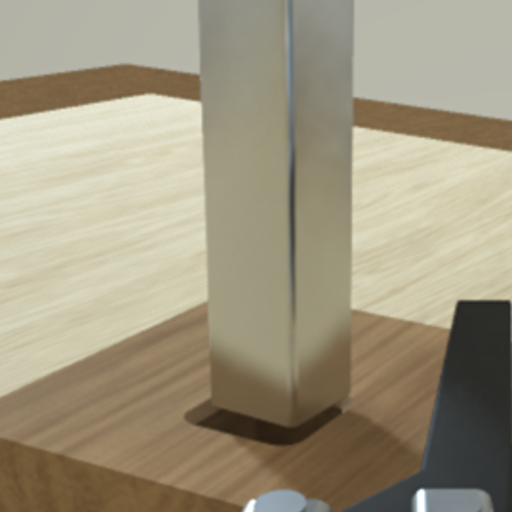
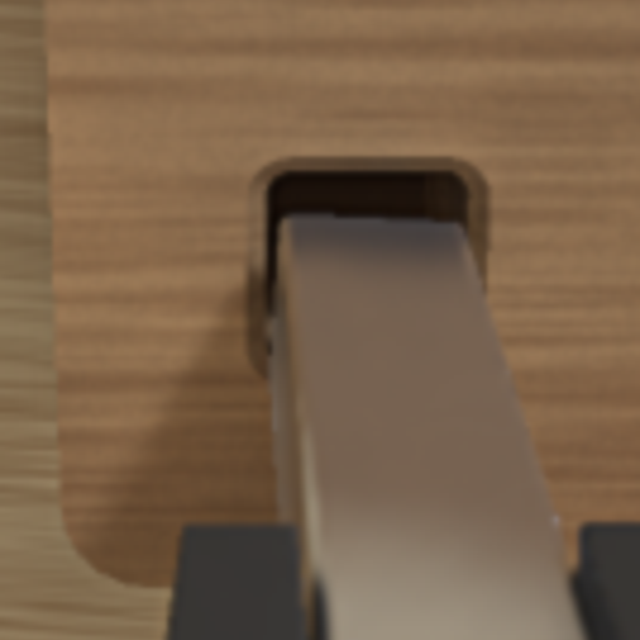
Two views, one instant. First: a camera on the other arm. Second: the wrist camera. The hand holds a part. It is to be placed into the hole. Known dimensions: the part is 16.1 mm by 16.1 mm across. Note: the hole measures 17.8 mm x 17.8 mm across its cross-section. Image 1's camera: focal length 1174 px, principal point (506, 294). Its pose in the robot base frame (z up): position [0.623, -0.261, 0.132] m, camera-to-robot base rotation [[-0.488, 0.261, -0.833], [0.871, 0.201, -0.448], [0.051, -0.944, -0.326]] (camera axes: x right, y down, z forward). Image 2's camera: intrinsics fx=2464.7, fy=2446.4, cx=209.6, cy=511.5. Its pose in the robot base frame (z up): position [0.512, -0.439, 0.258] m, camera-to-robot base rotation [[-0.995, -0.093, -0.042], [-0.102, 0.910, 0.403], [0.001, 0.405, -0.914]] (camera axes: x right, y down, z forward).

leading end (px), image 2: (366, 306)
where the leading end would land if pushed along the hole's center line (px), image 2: (365, 298)
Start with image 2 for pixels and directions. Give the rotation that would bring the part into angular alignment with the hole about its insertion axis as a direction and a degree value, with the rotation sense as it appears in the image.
anticlockwise 3 deg
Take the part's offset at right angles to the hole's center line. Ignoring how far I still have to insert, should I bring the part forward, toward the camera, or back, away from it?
I should bring it forward.
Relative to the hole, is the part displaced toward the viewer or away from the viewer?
Away from the viewer
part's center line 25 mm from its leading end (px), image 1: (280, 244)
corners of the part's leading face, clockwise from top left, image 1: (207, 404), (271, 370), (354, 391), (293, 429)
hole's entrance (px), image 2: (366, 273)
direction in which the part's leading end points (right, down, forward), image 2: [0.00, -0.40, 0.91]
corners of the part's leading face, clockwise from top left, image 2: (280, 213), (467, 222), (450, 397), (268, 388)
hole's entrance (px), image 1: (270, 408)
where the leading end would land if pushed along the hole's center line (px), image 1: (282, 411)
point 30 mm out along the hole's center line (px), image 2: (389, 397)
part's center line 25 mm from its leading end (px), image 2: (385, 411)
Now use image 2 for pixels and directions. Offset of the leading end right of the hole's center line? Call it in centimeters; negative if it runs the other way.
-0.05
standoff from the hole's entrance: 0.23 cm
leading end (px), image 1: (282, 398)
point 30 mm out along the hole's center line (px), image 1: (267, 224)
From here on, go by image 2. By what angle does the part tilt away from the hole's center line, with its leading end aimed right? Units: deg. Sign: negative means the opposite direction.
0
